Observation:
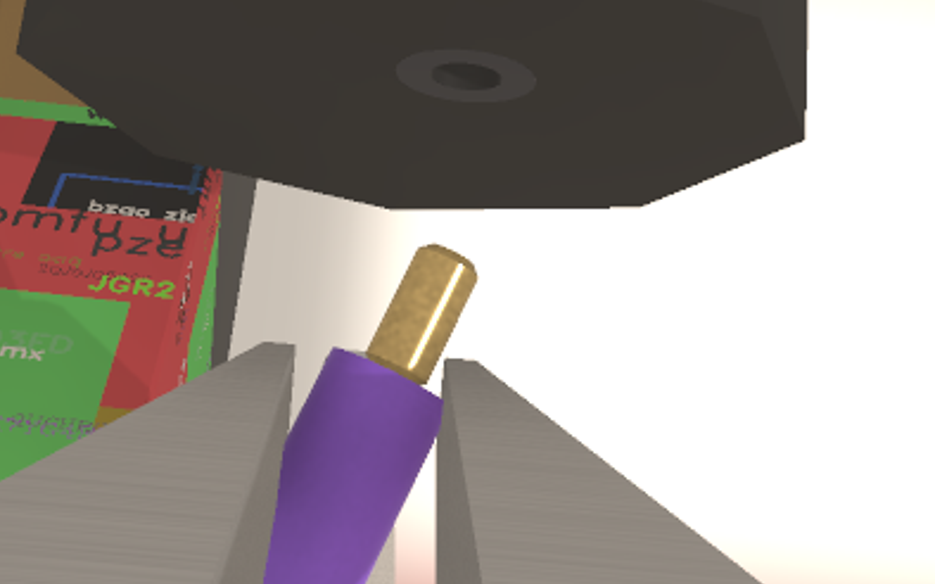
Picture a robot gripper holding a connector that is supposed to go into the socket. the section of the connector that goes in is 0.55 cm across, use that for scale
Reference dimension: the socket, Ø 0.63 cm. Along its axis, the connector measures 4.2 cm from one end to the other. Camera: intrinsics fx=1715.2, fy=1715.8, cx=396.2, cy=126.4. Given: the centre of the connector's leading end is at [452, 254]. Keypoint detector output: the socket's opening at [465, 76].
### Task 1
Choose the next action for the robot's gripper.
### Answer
Swing the connector's rear end 21 degrees to the right and 5 degrees nearer to the camera, pivoting on its tip. Move the connector 3 mm further from the camera. Then guide it straight in.

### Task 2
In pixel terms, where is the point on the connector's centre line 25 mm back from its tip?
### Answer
[310, 540]

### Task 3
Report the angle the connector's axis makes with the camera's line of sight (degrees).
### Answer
80 degrees

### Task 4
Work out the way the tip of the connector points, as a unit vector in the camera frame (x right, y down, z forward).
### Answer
[0.45, -0.87, 0.22]

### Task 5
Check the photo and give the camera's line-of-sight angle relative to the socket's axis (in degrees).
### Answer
69 degrees

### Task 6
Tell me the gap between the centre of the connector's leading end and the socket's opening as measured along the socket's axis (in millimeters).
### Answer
17 mm

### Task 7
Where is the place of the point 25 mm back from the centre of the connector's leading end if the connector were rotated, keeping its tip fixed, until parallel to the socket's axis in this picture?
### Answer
[423, 572]

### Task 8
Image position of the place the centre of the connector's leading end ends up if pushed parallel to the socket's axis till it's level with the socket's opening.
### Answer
[469, 63]

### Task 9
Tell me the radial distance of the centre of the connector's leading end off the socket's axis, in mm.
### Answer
3 mm
